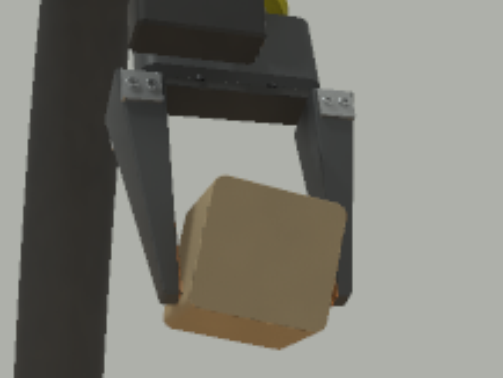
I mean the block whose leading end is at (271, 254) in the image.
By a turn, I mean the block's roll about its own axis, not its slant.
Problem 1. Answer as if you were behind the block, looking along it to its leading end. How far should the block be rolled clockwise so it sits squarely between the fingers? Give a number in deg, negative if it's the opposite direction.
12

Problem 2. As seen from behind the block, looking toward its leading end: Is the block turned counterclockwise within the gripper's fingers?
yes

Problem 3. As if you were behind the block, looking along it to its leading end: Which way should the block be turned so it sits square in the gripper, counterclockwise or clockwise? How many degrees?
clockwise, 12°
